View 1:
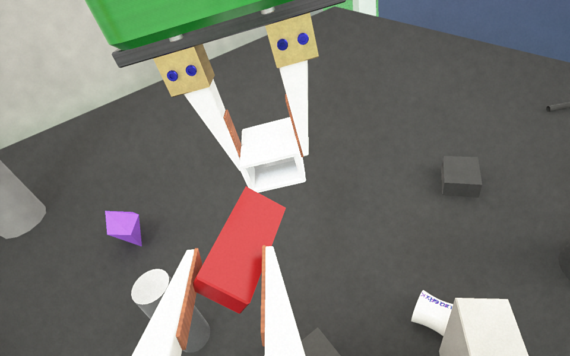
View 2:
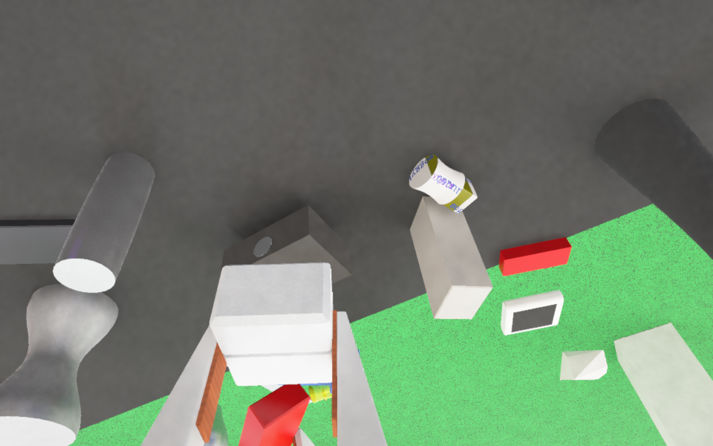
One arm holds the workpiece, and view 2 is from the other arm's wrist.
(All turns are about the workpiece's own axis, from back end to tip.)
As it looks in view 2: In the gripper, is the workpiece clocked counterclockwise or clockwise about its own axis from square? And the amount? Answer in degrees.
counterclockwise, 27°
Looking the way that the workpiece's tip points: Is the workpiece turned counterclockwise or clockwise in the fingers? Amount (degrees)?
clockwise, 27°
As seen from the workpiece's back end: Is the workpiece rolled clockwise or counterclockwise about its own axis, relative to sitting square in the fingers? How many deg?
clockwise, 27°
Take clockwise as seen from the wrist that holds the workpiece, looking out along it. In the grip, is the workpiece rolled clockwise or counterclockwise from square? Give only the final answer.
clockwise
